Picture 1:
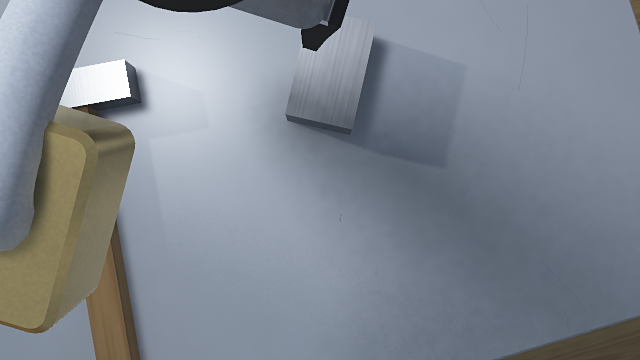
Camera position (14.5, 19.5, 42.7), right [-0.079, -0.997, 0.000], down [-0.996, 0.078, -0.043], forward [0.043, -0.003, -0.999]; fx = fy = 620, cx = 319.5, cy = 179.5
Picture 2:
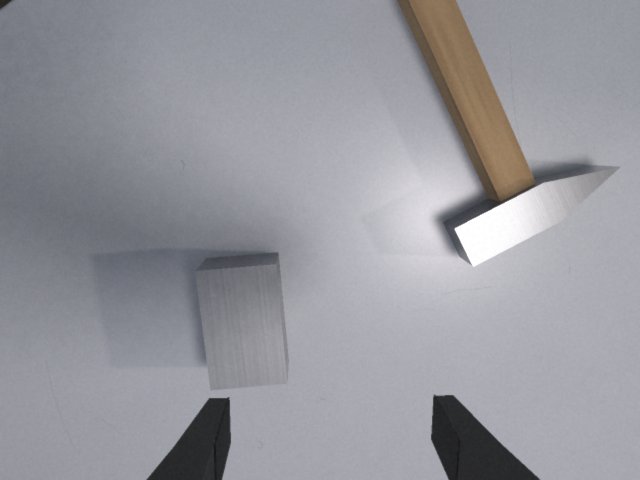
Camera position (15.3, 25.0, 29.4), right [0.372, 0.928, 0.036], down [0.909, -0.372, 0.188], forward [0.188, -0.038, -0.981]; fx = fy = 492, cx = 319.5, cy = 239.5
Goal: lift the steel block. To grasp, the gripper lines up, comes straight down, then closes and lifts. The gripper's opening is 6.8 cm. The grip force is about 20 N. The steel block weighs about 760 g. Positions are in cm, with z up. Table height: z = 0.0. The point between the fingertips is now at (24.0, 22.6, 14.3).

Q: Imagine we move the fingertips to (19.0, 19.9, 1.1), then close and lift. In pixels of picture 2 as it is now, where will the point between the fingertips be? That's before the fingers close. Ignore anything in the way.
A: (245, 238)

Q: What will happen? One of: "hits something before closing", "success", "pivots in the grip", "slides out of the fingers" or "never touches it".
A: never touches it

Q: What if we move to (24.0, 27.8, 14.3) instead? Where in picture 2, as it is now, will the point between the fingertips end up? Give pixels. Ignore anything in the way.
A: (476, 362)

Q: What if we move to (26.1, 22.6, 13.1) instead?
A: (352, 448)
